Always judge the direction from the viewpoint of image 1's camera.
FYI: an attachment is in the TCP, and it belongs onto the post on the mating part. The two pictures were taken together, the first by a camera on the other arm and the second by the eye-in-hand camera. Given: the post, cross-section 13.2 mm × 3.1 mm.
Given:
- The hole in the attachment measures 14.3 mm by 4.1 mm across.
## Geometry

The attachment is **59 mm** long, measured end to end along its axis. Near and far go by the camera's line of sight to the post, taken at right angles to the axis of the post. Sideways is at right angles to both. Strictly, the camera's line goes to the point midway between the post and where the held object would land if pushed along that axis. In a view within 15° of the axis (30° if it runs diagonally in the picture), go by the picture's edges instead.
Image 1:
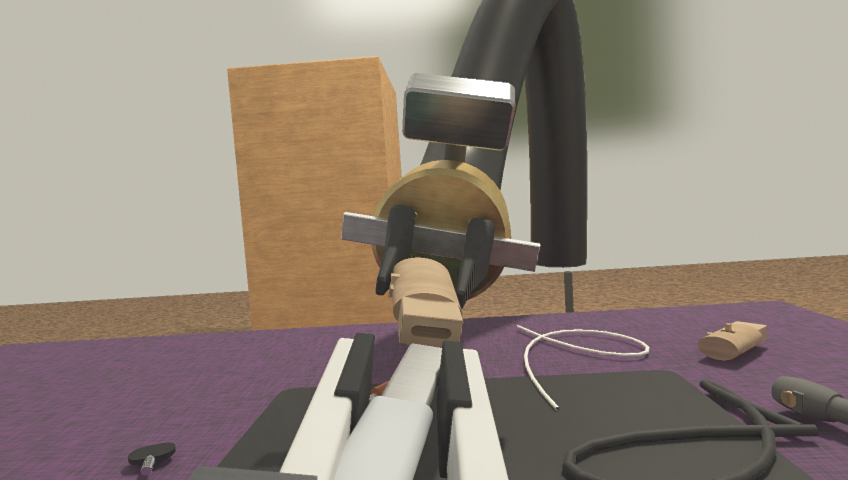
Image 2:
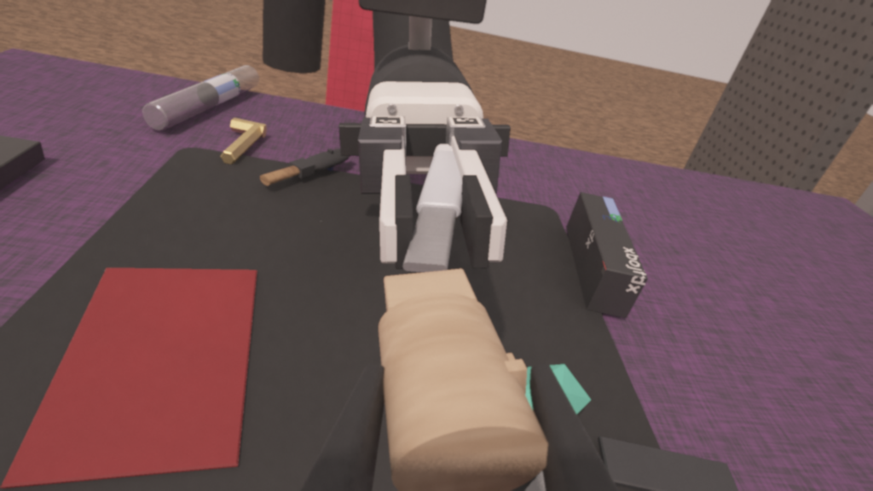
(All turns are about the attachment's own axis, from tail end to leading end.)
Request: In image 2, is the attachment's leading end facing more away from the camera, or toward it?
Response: away
